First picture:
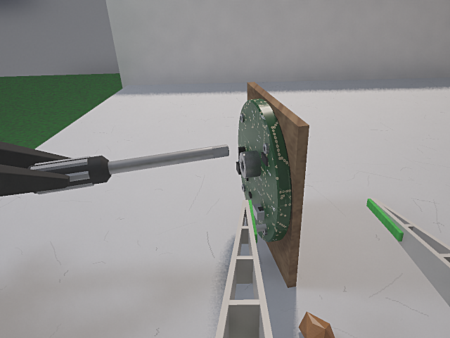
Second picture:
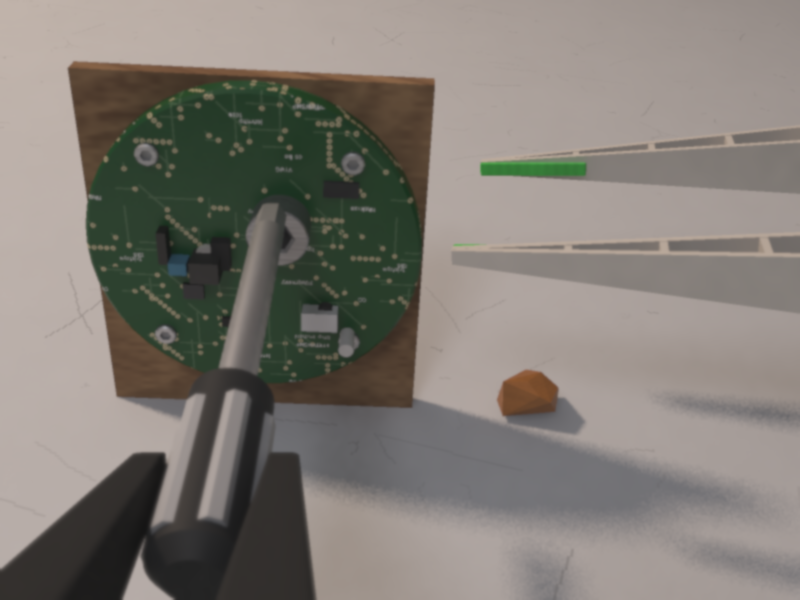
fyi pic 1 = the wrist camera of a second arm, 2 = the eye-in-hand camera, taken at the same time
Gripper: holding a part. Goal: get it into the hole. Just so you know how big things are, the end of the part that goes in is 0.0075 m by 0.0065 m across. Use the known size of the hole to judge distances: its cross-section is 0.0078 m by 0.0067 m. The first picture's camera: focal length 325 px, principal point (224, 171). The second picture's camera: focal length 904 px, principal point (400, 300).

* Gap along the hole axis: 8.7 mm
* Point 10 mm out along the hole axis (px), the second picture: (272, 257)
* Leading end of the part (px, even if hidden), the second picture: (272, 214)
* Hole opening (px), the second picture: (277, 239)
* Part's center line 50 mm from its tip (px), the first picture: (145, 162)
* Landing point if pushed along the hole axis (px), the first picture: (241, 148)

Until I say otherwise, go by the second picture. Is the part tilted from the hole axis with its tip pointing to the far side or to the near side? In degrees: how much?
Near side, 1°
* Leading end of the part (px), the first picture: (228, 150)
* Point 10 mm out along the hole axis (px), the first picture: (226, 167)
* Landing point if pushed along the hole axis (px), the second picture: (276, 199)
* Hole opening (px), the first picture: (242, 165)
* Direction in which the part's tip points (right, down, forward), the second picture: [-0.02, -0.55, 0.84]

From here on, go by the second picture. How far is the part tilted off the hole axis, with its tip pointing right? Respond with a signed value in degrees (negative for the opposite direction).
-1

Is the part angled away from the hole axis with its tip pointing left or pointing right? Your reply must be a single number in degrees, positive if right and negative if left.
-1

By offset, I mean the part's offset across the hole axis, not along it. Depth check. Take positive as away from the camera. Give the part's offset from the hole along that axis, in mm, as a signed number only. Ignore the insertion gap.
-11.5

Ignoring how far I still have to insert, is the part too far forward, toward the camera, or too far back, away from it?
It's too far forward.
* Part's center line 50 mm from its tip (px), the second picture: (247, 327)
